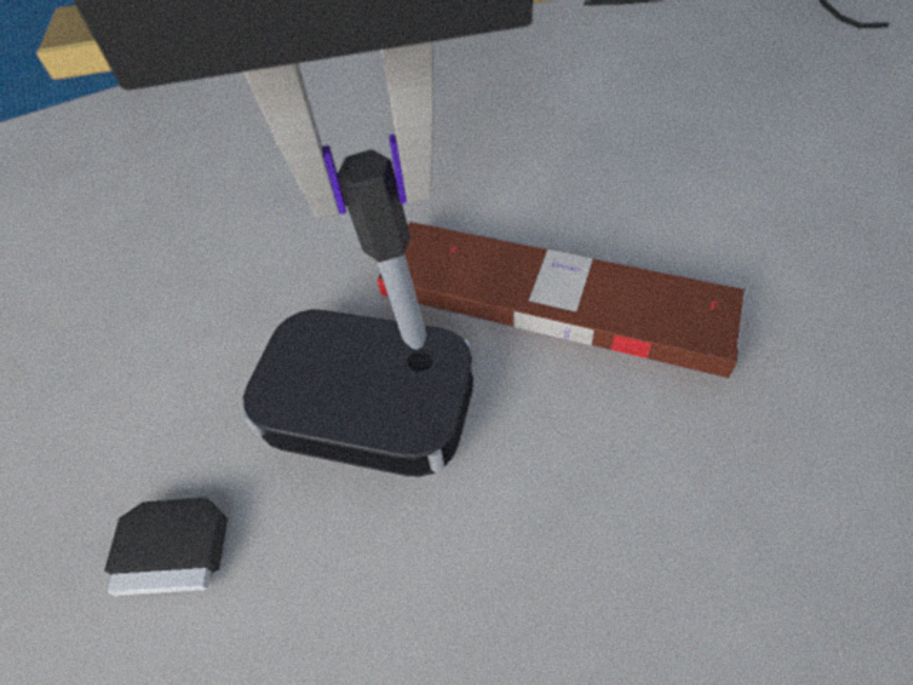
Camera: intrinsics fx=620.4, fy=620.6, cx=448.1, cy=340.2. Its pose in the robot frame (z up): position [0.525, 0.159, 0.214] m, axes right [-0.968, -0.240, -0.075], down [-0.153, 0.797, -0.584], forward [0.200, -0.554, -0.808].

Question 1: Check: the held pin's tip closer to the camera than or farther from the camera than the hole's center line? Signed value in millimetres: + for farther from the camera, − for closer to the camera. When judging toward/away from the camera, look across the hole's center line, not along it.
-4.0

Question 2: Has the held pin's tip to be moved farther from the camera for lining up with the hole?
yes

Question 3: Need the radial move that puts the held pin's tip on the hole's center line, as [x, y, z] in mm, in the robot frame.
[1.9, -3.6, 0.0]

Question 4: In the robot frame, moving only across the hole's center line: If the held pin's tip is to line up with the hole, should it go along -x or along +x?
+x

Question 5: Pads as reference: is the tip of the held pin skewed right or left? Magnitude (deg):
right, 3.2 degrees

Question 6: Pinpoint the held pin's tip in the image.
(416, 343)

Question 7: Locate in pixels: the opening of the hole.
(419, 361)

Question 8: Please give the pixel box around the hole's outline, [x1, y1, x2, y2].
[407, 350, 432, 371]

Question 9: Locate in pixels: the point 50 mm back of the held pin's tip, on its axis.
(387, 246)

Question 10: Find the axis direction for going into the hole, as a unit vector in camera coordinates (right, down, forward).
[0.07, 0.58, 0.81]

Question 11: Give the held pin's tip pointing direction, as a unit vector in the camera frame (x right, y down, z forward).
[0.13, 0.57, 0.81]

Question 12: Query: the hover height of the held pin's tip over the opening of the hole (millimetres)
17.1 mm

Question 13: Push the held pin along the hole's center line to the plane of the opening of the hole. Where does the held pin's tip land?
(422, 369)
